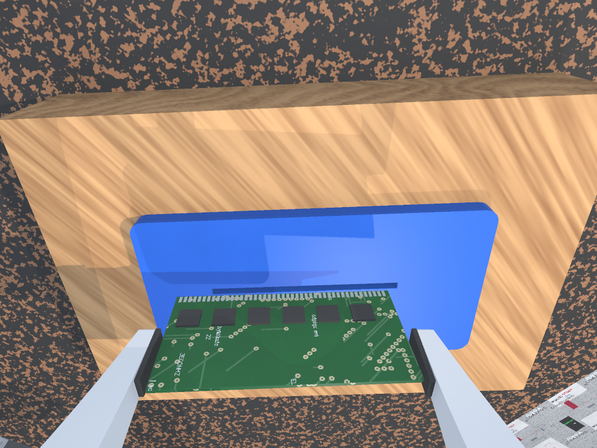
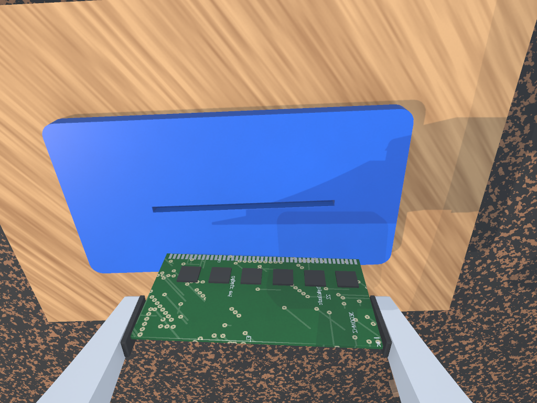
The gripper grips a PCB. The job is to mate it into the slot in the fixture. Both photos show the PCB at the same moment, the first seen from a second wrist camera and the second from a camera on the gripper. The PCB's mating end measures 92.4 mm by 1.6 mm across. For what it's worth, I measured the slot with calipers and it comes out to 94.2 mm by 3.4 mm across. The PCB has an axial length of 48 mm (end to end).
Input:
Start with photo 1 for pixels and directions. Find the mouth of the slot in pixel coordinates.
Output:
(304, 288)
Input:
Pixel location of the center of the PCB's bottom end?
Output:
(283, 294)
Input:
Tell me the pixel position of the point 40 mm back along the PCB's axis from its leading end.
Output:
(286, 366)
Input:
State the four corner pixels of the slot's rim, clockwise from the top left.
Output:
(213, 289), (396, 282), (395, 288), (214, 294)
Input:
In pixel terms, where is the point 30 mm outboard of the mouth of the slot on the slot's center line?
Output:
(305, 331)
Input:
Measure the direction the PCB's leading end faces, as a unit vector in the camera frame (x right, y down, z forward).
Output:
[-0.05, -0.48, 0.88]
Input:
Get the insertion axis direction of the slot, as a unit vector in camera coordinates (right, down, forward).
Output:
[0.00, -0.50, 0.87]
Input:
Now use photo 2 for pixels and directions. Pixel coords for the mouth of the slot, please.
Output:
(243, 206)
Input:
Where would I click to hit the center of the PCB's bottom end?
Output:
(261, 257)
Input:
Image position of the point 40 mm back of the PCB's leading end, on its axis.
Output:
(256, 324)
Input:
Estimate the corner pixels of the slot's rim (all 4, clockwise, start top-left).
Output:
(153, 206), (333, 200), (333, 206), (154, 212)
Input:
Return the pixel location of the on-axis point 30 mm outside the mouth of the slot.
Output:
(239, 240)
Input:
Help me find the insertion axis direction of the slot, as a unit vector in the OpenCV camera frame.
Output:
[0.00, -0.50, 0.87]
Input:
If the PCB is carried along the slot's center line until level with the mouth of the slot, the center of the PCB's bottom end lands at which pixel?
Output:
(262, 230)
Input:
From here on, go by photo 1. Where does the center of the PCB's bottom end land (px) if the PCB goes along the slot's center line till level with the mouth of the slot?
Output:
(284, 264)
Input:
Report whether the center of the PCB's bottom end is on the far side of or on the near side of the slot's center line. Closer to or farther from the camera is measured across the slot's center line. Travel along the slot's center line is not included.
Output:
Near side
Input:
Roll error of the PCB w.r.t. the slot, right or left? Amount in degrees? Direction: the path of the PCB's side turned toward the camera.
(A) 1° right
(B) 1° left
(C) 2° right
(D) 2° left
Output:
C
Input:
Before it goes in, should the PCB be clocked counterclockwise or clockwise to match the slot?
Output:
counterclockwise
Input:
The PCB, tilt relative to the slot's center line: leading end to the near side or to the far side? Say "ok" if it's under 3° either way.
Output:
ok
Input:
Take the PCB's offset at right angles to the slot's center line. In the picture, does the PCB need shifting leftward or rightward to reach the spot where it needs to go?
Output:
It needs shifting rightward.
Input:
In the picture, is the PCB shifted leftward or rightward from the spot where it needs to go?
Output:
It's shifted leftward.
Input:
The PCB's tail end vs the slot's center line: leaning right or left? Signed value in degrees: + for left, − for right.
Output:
-3
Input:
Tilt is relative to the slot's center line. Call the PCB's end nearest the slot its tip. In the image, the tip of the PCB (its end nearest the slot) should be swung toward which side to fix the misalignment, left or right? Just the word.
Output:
right
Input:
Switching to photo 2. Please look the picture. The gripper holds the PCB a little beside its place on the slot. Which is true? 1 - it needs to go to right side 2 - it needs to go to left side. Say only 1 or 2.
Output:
2
